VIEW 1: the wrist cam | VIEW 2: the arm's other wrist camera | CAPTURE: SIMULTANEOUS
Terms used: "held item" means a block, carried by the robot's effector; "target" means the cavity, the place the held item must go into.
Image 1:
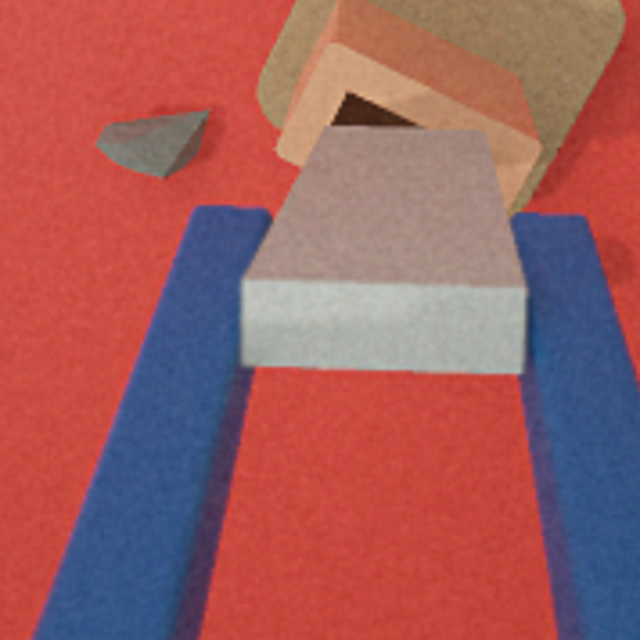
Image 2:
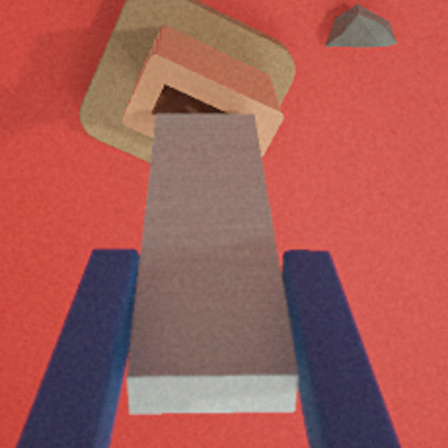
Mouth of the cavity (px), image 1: (408, 149)
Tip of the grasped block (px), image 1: (404, 152)
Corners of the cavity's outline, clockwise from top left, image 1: (347, 90), (493, 160), (467, 206), (323, 137)
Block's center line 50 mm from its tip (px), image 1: (394, 232)
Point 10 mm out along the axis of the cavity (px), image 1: (408, 170)
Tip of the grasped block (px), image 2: (205, 127)
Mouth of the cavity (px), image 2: (202, 119)
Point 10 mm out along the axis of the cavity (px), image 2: (202, 132)
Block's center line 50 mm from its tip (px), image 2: (208, 250)
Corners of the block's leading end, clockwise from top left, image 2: (155, 113), (254, 113), (253, 140), (156, 140)
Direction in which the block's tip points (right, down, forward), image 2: [-0.03, -0.50, 0.87]
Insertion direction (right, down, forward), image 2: [-0.01, -0.37, 0.93]
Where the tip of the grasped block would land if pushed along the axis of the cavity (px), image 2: (205, 122)
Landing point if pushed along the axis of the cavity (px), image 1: (404, 144)
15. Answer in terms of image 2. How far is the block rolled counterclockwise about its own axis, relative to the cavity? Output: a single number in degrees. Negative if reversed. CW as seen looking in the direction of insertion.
25
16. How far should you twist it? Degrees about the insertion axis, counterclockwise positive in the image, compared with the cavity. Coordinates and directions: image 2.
-25
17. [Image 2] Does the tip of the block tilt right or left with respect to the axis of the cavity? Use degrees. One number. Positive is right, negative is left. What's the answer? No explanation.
-1
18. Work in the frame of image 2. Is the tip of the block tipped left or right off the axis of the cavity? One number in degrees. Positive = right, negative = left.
-1
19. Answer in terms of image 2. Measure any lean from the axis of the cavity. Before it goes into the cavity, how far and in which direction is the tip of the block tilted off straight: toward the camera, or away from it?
8° toward the camera
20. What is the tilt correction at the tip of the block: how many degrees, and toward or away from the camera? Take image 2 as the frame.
8° away from the camera
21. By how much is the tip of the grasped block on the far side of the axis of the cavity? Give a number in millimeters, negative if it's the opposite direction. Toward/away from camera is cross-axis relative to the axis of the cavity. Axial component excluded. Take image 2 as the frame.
0.8
